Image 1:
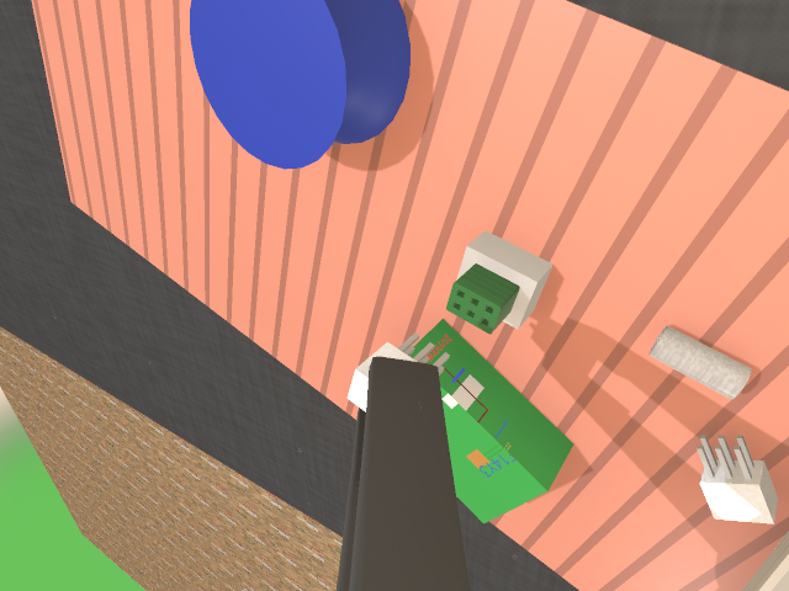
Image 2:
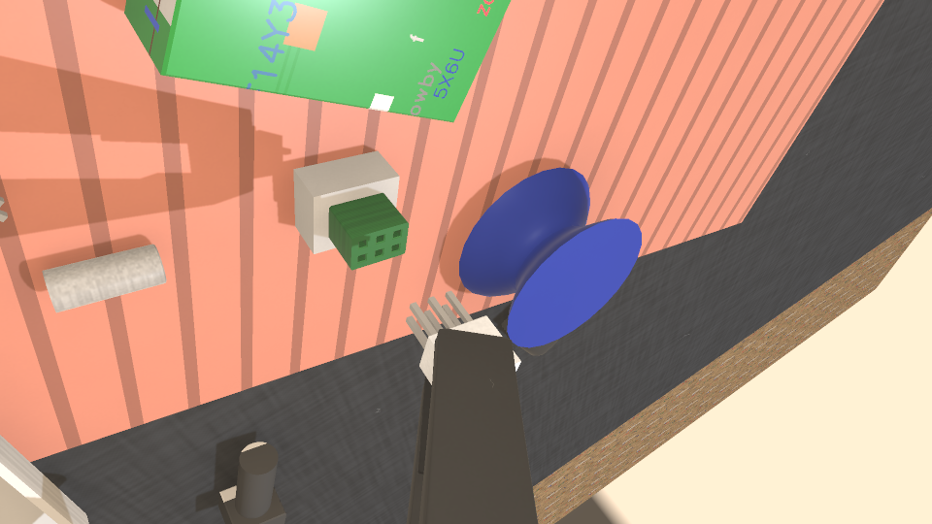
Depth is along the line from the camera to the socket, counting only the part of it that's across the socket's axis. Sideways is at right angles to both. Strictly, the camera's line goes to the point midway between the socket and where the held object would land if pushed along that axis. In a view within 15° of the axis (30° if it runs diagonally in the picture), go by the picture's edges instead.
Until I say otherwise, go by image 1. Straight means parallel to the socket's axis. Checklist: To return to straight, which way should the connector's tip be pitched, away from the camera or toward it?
The tip should be pitched 3.3° toward the camera.
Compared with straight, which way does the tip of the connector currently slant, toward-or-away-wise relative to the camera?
Away from the camera
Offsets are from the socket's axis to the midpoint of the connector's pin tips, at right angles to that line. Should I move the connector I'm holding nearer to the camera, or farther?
I should move it nearer.
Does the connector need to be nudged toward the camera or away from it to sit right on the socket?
Toward it
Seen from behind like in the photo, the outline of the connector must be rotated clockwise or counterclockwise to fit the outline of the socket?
counterclockwise
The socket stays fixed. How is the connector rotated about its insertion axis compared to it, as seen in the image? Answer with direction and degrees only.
clockwise 3.0 degrees
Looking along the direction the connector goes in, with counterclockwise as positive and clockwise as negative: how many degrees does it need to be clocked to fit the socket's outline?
3.0°
